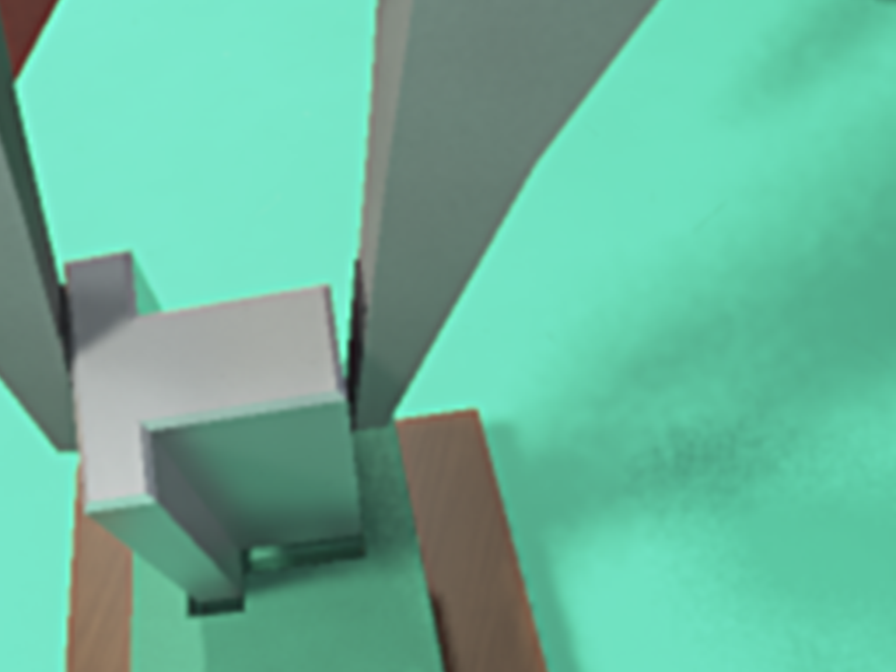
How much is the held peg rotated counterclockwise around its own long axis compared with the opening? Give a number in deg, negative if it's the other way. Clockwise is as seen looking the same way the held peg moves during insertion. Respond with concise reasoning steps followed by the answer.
Across its tip, its midline runs from (195, 520) to (352, 498)
Matched to the opening, that would run from (195, 520) to (352, 497)
So it's rolled about 0°
So: 0
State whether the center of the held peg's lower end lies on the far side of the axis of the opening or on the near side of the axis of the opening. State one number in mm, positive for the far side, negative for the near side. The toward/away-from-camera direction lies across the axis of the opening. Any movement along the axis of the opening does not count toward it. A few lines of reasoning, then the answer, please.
Tip at (273, 509), opening at (272, 534)
Gap along the axis ≈ 7.7 mm
Pushed straight in, it lands at (277, 532)
Its miss has a component of 0.1 px to the far side
Scale that way ≈ 3.75 px/mm
Offset = 0.1 / 3.75 = 0.0 mm
So: 0.0
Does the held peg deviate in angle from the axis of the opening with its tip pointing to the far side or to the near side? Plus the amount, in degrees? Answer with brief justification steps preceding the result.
If it were straight, the held peg would be seen about 40° from end-on
It's seen about 14° from end-on
Its top leans 40 - 14 = 26° to the near side, so its tip points to the far side
So: 26° to the far side
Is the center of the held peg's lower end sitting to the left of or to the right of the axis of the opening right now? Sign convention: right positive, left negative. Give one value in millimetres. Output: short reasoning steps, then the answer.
Tip at (273, 509), opening at (272, 534)
Gap along the axis ≈ 7.7 mm
Pushed straight in, it lands at (277, 532)
Its miss has a component of 5.2 px right
Scale that way ≈ 4.83 px/mm
Offset = 5.2 / 4.83 = 1.1 mm
So: +1.1
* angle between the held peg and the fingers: 19°
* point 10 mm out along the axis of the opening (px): (266, 503)
